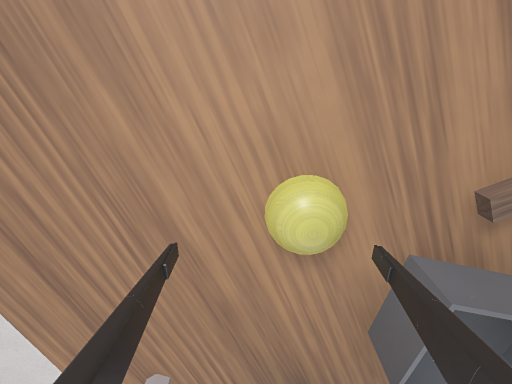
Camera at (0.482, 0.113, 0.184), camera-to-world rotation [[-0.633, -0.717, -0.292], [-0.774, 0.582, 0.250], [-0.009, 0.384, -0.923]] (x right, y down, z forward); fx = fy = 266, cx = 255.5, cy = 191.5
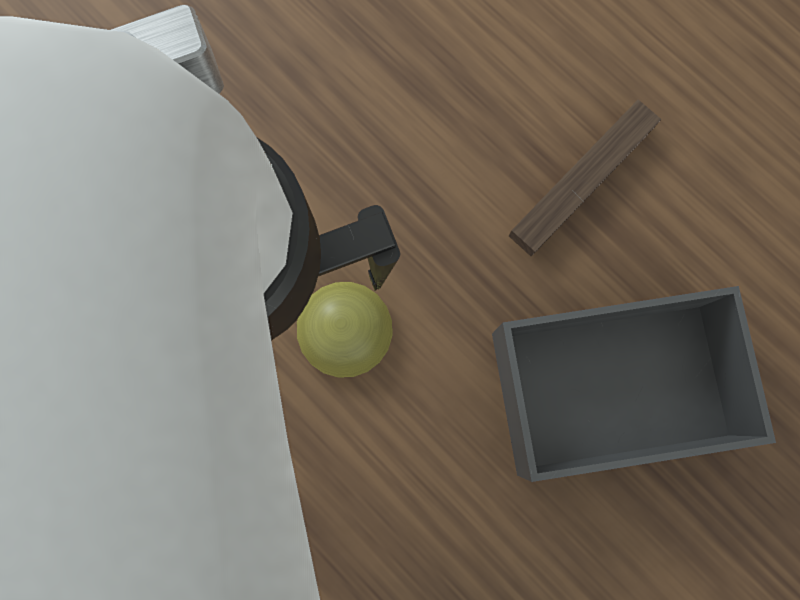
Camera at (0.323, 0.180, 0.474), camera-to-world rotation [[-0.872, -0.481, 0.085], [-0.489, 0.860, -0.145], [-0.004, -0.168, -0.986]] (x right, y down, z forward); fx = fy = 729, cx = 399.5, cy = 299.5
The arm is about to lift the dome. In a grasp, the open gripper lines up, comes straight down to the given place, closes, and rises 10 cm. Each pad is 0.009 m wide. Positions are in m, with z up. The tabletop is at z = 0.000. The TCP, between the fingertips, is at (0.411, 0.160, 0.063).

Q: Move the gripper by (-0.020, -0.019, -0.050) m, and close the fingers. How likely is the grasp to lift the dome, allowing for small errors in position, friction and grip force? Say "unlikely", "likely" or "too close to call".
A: too close to call
